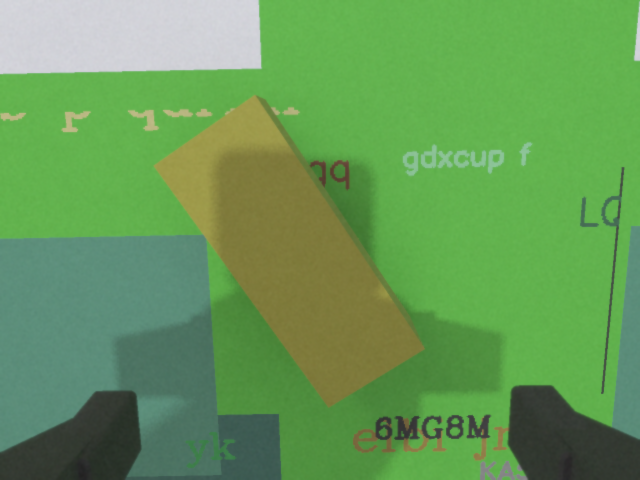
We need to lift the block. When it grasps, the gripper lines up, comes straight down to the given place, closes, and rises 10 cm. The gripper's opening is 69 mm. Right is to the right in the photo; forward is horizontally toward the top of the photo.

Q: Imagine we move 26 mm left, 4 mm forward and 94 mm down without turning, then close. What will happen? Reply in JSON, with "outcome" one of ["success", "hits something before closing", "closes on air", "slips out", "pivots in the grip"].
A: {"outcome": "hits something before closing"}

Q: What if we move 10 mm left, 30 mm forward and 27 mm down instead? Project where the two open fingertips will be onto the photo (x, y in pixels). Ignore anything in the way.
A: [124, 234] and [431, 229]

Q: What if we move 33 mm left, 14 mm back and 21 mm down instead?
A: [30, 429] and [330, 425]

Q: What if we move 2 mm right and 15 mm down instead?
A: [172, 384] and [495, 380]

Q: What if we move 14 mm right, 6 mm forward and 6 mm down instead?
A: [221, 380] and [574, 375]
